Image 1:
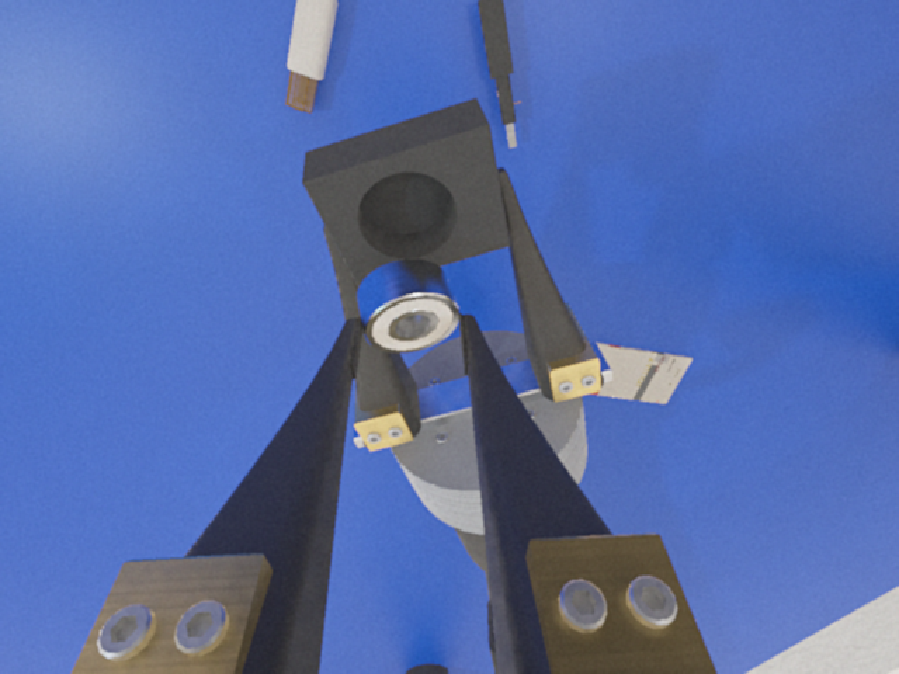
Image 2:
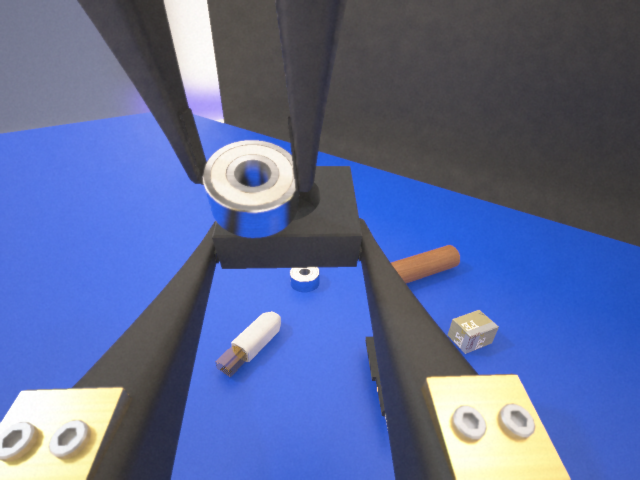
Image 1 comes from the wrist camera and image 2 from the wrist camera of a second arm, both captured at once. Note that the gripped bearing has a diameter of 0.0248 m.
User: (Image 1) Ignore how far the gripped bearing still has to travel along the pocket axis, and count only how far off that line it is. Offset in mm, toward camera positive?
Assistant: -16 mm

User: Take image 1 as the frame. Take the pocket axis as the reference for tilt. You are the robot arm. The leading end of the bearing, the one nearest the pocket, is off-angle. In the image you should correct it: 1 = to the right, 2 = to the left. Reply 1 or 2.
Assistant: 1

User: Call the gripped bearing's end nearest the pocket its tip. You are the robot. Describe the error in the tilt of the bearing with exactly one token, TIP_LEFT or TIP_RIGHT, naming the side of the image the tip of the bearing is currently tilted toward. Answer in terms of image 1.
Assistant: TIP_LEFT

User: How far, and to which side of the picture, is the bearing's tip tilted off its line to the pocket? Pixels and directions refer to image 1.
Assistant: 6° to the left

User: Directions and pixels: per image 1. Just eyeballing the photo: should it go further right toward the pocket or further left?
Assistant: It should go further right.

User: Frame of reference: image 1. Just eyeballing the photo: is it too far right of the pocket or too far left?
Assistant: It's too far left.

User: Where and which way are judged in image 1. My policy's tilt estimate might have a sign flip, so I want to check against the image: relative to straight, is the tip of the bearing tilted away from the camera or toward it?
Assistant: The tip is tilted toward the camera.

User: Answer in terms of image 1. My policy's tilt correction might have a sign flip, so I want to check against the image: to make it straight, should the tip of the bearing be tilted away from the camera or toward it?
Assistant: The tip should be tilted away from the camera.
